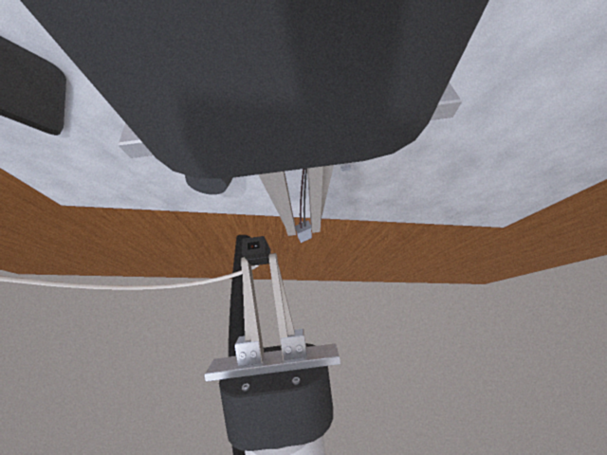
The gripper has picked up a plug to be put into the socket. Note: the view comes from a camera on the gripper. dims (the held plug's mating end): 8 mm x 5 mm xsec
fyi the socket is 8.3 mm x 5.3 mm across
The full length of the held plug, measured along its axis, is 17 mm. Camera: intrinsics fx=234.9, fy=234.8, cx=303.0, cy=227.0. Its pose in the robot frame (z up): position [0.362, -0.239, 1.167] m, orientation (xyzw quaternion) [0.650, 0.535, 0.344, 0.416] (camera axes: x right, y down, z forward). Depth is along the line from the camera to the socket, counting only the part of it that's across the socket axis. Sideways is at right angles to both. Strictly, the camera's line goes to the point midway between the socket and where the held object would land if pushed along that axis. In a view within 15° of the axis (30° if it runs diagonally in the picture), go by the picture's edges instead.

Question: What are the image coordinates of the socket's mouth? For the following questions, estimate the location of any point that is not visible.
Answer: (253, 245)
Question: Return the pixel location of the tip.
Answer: (304, 237)
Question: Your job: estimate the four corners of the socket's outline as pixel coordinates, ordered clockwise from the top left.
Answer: (247, 242), (259, 241), (259, 248), (247, 249)
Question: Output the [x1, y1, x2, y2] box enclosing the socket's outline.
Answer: [247, 241, 259, 249]
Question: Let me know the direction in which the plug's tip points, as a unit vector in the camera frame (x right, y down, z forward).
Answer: [0.06, 0.41, 0.91]
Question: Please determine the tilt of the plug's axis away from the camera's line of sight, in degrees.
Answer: 22
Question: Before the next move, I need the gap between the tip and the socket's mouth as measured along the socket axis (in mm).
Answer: 0.4
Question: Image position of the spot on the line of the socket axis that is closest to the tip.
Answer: (253, 245)
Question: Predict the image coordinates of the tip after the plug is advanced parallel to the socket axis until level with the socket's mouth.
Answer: (304, 237)
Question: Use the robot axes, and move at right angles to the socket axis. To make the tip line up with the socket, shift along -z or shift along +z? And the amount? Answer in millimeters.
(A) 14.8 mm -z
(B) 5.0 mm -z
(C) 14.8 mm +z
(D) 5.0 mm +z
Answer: D
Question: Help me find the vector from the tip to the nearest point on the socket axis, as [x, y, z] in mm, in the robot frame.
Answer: [-4.8, -34.2, 5.0]
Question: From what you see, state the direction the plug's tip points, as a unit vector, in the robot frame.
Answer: [0.99, -0.13, -0.01]
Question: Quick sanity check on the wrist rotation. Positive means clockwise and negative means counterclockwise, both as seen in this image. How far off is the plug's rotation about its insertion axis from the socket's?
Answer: -18°
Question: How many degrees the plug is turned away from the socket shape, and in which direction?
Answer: 18° counterclockwise
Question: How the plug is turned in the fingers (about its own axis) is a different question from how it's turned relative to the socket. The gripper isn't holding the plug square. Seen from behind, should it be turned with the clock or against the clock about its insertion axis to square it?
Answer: It should be turned with the clock.
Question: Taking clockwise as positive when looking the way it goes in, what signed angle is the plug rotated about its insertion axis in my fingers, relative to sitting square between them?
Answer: -18°
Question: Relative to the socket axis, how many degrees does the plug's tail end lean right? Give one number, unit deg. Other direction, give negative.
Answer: -1
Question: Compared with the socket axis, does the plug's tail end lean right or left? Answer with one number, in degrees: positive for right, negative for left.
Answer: -1
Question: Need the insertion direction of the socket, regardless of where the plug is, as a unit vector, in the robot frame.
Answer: [0.99, -0.13, 0.04]
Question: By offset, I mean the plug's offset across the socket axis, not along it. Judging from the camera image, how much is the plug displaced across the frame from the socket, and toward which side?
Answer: 34.0 mm toward the right
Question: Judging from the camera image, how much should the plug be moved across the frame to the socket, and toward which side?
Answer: 34.0 mm toward the left
